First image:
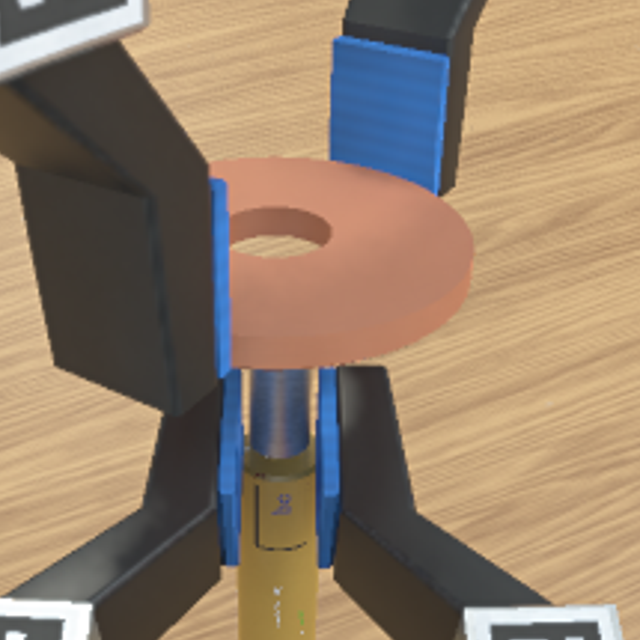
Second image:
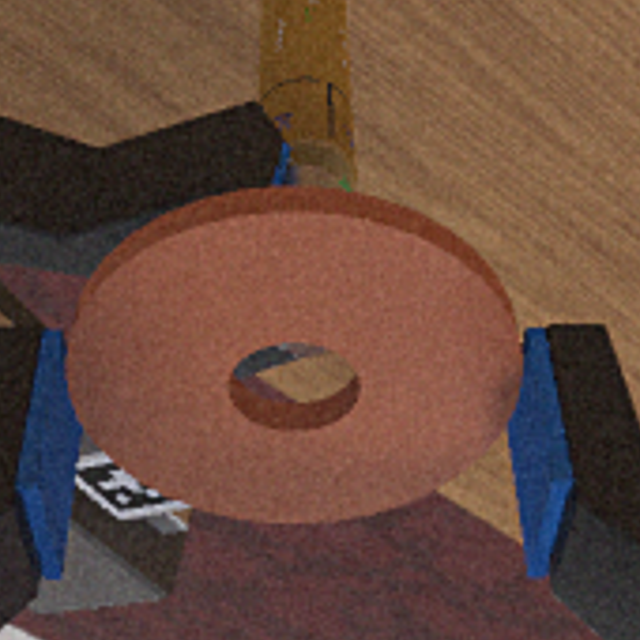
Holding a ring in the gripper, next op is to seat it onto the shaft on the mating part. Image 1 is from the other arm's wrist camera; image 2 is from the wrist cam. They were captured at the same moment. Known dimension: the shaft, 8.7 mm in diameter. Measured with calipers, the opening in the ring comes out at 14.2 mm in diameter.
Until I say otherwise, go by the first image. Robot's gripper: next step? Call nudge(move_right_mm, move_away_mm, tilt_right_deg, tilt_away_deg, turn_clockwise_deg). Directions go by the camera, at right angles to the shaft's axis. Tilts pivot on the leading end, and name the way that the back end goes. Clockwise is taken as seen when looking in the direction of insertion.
nudge(0.9, 1.2, 0, 0, 0)
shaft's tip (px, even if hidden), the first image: [281, 276]
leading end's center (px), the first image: [274, 261]
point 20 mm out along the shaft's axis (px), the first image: [283, 128]
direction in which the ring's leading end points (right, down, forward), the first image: [-0.01, 0.83, 0.56]
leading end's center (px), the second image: [294, 360]
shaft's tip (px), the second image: [307, 342]
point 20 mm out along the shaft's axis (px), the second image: [310, 485]
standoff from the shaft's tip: 3 mm
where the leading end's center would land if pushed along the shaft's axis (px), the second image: [294, 341]
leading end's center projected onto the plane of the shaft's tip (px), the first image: [274, 280]
